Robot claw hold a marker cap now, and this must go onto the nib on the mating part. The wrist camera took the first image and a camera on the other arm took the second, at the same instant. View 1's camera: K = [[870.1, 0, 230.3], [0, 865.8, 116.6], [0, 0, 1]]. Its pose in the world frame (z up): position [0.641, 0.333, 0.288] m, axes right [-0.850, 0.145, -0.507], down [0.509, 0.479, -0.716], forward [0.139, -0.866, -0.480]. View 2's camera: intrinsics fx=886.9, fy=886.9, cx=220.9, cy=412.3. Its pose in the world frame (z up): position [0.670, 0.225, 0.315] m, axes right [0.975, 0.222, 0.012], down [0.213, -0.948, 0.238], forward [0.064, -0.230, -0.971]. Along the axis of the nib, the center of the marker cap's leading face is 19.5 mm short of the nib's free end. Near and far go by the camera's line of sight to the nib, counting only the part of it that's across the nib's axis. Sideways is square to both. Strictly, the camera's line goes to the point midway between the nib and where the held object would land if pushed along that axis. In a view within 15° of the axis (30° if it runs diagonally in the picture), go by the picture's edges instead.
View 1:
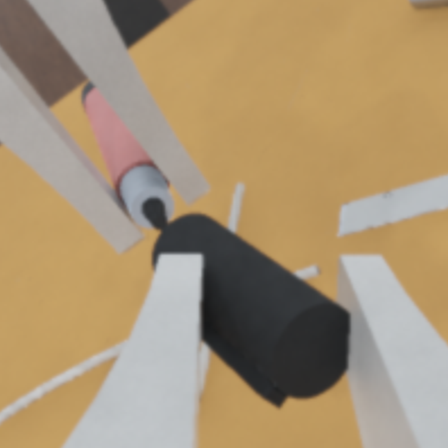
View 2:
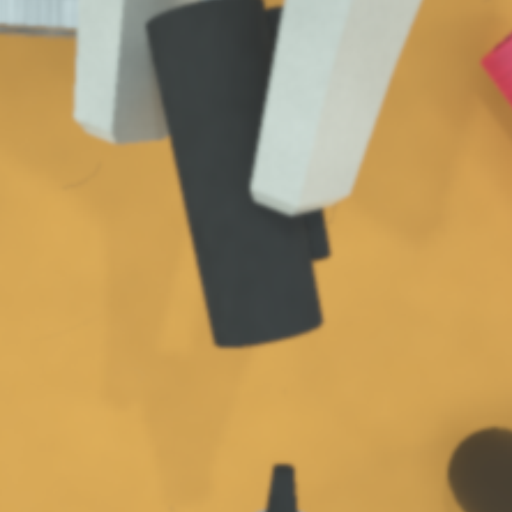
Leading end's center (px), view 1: (188, 250)
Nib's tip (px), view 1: (160, 223)
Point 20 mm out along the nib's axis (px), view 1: (179, 265)
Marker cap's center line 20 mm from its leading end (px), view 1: (245, 296)
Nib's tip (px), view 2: (283, 467)
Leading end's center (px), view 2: (268, 334)
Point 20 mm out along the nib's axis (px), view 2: (289, 328)
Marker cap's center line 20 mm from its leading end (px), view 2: (237, 177)
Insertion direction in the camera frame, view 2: [-0.01, 0.93, 0.37]
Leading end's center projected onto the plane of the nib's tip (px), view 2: (264, 470)
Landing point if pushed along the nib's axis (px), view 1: (168, 211)
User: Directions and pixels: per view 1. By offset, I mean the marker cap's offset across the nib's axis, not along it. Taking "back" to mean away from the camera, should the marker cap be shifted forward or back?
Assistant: back
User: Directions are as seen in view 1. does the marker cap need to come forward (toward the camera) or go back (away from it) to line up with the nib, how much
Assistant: back, 1.5 mm
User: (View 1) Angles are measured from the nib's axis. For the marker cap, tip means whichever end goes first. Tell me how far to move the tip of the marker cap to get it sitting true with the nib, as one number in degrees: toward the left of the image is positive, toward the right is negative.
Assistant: -14°
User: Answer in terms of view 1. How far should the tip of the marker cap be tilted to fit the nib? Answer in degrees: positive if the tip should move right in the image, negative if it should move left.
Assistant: +14°
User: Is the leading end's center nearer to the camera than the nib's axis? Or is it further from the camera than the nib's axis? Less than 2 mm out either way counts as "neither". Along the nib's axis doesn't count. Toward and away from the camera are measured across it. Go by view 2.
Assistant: neither
